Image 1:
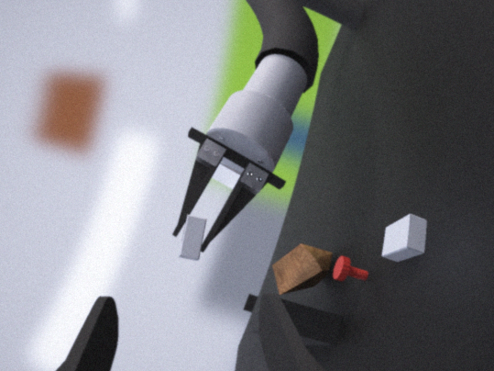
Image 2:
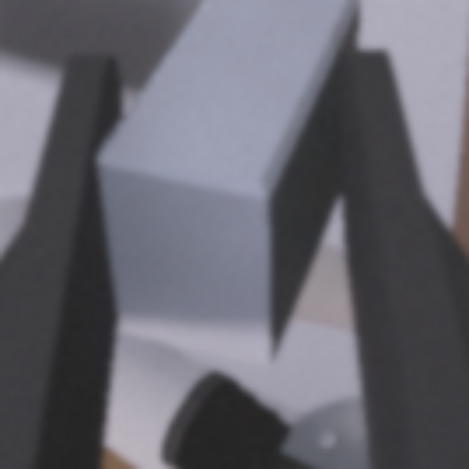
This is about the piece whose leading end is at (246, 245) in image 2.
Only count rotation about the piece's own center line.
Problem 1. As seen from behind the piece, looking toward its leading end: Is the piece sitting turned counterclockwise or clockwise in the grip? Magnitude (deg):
19° clockwise
